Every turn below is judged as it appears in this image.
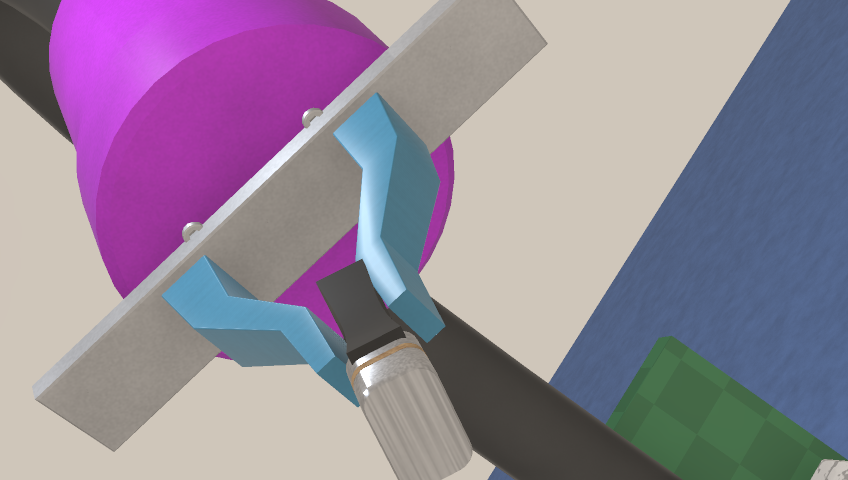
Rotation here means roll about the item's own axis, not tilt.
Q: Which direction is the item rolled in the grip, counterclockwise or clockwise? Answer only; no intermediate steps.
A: clockwise
